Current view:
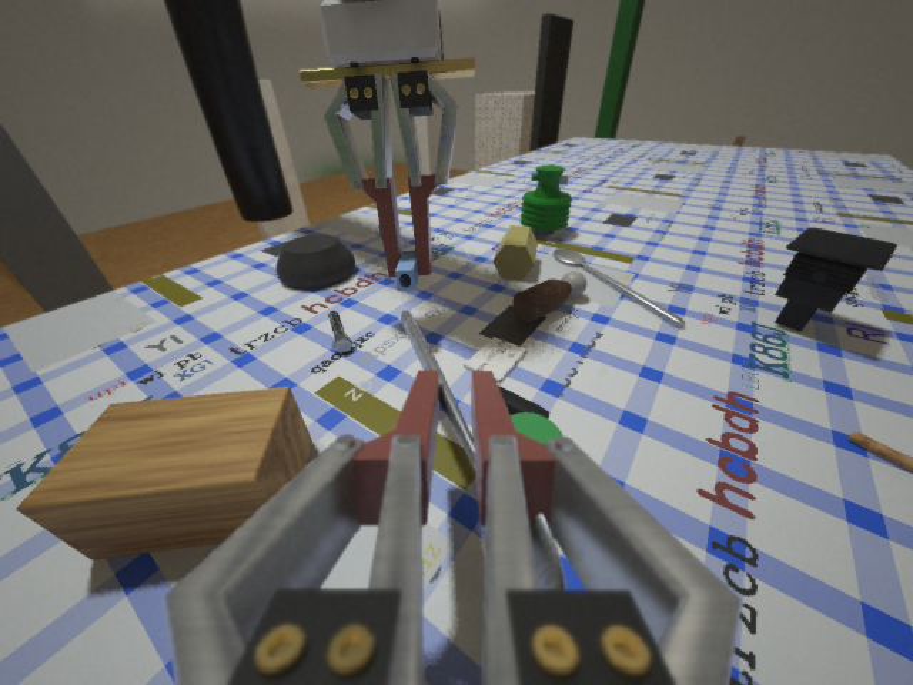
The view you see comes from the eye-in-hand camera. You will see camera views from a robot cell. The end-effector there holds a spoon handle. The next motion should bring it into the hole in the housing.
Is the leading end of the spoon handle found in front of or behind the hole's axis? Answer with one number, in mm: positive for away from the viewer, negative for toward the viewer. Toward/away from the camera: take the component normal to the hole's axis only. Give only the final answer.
8
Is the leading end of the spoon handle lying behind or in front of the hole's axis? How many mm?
Behind, 8 mm
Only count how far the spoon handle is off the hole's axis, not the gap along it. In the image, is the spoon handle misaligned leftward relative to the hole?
No
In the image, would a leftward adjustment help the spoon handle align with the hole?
Yes
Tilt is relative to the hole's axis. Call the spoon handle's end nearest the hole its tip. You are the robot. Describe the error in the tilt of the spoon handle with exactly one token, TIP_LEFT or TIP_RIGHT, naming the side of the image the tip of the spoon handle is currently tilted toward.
TIP_LEFT
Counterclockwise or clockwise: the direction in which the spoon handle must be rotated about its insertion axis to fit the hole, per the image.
counterclockwise
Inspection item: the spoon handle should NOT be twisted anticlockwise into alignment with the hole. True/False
False
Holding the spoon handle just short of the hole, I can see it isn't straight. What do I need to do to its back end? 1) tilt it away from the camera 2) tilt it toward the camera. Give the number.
1
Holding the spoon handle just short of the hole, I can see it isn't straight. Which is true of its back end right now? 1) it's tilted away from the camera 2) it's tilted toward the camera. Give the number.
2
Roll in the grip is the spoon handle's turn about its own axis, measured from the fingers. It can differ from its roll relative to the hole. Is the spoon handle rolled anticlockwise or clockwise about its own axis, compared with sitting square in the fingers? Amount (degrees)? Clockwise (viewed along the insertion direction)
Unclear from this view: somewhere between 22.0 deg clockwise and 6.0 deg anticlockwise. A closer look or another angle would help.
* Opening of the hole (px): x=405, y=280
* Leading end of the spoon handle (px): x=404, y=313
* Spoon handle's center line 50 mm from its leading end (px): x=427, y=359
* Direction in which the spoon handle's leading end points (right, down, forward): [-0.33, -0.50, 0.80]
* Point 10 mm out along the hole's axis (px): x=403, y=287
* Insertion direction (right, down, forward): [0.00, -0.54, 0.84]
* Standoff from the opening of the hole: 29 mm
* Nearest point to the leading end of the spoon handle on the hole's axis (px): x=399, y=300
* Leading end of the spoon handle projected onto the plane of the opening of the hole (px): x=409, y=293
